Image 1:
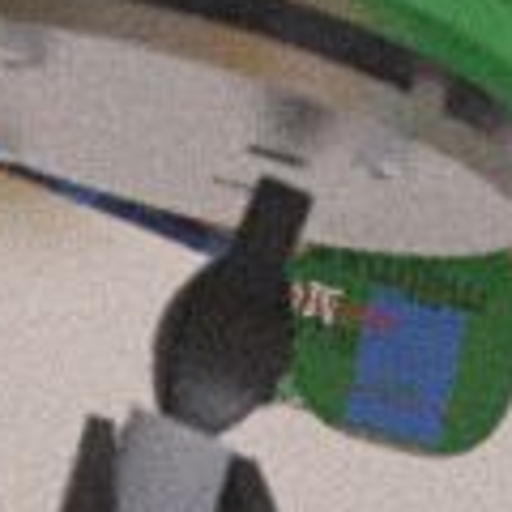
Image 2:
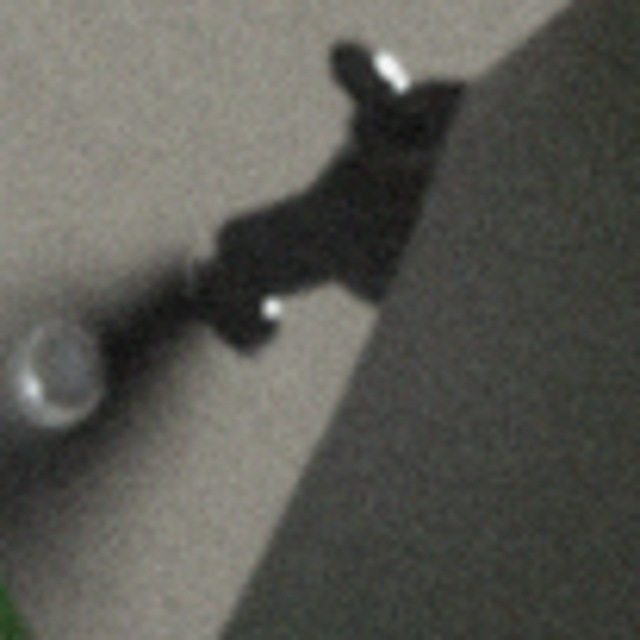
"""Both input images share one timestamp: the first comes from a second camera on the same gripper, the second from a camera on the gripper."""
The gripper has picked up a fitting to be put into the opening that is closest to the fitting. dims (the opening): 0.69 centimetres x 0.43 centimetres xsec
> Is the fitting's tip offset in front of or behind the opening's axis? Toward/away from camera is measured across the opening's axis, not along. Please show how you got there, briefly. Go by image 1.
Image 1: tip at (287, 186), opening at (277, 156)
Image 2: tip at (243, 262), opening at (233, 304)
Let g be the gap along the axis, d the offset away from image 1's camera, and s the offset to the right in image 1
s ≈ 1.7 mm
In image 1 it looks 2.6 mm out along the axis: 0.98 g + 0.21 d = 2.6
In image 2 it looks -2.0 mm across the axis (down is positive): -0.57 d - 0.82 s = -2.0
Solving: g = 2.4 mm, d = 1.1 mm
Answer: behind
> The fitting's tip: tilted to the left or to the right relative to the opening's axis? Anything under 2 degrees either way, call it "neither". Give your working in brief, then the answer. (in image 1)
Tip at (287, 186)
30 mm back along its center line: (163, 480)
If it were straight, that would be at (208, 496)
The difference has a component of 47.6 px to the left
At about 10.87 px/mm, that's 47.6 / 10.87 = 4.4 mm
Its back end leans asin(4.4 / 30) = 8° that way, so its tip points to the right
Answer: right
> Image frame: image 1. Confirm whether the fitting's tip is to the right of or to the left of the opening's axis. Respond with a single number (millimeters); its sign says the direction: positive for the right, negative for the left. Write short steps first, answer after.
Tip at (287, 186), opening at (277, 156)
Gap along the axis ≈ 2.4 mm
Pushed straight in, it lands at (293, 163)
Its miss has a component of 17.2 px to the right
Scale that way ≈ 10.28 px/mm
Offset = 17.2 / 10.28 = 1.7 mm
Answer: 1.7
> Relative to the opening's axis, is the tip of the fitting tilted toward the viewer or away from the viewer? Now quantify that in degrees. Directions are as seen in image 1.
away, 1 degree
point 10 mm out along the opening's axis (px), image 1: (251, 256)
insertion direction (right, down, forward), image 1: [0.26, -0.93, 0.27]
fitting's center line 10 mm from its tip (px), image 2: (358, 223)
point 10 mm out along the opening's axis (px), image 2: (333, 249)
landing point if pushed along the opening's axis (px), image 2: (219, 275)
